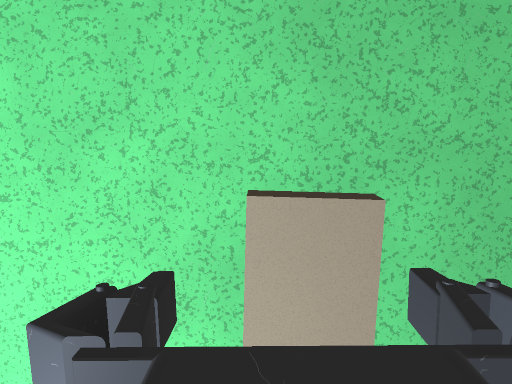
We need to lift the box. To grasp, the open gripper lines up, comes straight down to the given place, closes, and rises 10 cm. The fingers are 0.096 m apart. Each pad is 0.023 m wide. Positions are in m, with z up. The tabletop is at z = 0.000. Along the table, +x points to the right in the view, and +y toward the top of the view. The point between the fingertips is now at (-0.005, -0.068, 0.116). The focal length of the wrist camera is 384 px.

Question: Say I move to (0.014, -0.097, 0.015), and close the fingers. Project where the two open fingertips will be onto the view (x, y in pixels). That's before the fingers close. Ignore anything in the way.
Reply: (237, 276) and (378, 274)

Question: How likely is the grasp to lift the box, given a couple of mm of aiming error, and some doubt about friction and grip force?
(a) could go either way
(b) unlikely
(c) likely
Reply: c

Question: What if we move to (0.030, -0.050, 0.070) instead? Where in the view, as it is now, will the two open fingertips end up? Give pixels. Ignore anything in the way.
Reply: (260, 228) and (444, 225)

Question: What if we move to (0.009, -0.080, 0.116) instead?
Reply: (210, 324) and (440, 322)

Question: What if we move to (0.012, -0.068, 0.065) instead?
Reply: (227, 258) and (404, 255)

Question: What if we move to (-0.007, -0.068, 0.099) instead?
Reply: (180, 281) and (390, 279)
